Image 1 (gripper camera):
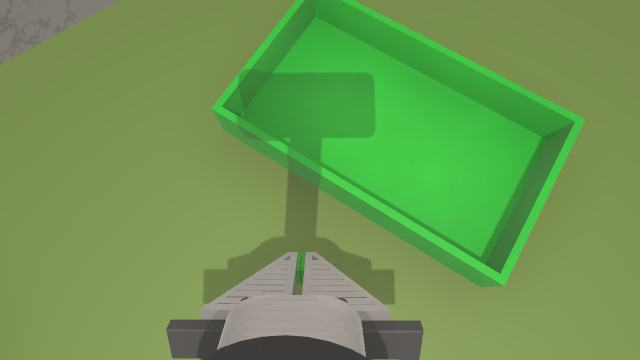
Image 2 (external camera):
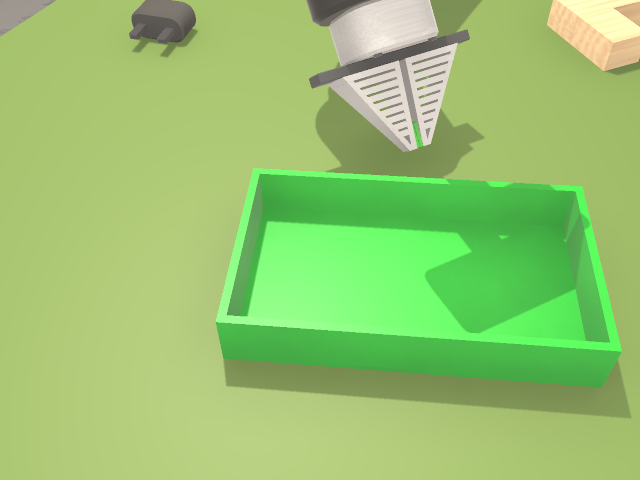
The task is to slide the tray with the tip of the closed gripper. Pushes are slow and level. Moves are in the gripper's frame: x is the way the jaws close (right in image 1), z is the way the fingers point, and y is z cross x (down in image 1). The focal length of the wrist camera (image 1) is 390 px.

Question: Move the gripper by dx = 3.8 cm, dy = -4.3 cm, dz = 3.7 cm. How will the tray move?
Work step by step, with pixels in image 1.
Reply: The push goes from (302, 258) to (373, 153).
In image 1, it goes mostly up.
The center of mass is at (390, 129). Projected to the push's height, it's at (392, 124).
The push's line passes through the center of mass.
Pushing up, through the center of mass, slides it with almost no turn.
Answer: It slides along with almost no turn.
